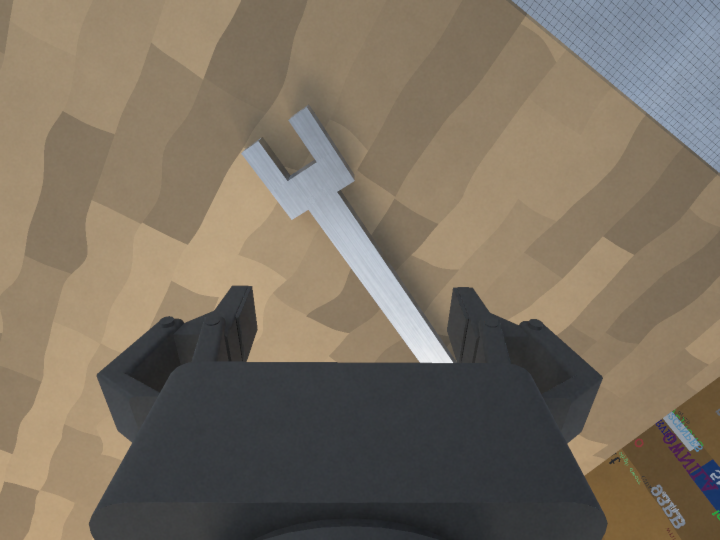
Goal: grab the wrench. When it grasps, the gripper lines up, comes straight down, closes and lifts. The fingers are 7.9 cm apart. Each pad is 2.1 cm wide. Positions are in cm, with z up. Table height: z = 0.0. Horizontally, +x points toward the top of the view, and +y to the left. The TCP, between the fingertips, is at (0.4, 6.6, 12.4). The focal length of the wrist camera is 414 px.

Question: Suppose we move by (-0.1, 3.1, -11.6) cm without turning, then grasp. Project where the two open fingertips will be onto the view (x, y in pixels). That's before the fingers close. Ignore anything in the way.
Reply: (245, 209) and (366, 210)

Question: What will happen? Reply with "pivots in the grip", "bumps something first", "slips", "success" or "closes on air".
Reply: slips
